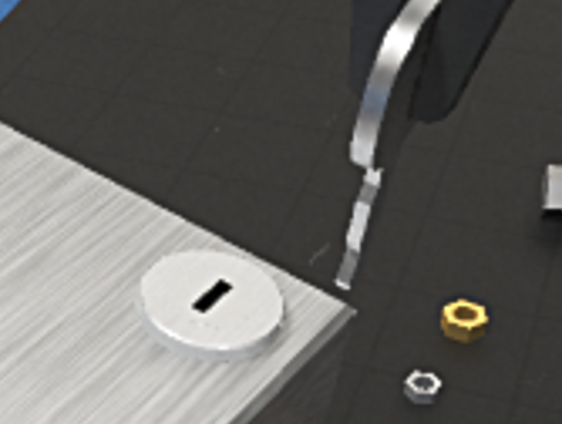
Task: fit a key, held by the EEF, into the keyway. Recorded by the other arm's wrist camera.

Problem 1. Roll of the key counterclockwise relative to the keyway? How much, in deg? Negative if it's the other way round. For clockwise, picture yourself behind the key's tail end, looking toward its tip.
5.2
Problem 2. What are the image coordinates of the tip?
[347, 283]
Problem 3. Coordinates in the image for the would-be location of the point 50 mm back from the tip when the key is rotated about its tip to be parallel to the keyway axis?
[424, 10]
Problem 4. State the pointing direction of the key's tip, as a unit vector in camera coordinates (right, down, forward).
[-0.06, 0.70, 0.71]
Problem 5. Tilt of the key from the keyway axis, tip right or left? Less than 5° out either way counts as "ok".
ok
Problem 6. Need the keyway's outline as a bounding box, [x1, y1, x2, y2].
[189, 279, 234, 314]
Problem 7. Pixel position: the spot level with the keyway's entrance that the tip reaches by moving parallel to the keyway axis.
[340, 308]
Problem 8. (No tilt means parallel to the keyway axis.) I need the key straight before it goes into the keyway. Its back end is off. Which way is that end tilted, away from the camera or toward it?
Toward the camera.
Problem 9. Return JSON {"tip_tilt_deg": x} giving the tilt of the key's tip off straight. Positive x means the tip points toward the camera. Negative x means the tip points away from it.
{"tip_tilt_deg": -2.6}
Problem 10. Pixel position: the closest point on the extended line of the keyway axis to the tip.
[217, 271]
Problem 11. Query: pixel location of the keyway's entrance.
[212, 296]
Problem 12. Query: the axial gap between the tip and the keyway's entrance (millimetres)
5 mm
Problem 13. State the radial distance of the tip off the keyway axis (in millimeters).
21 mm
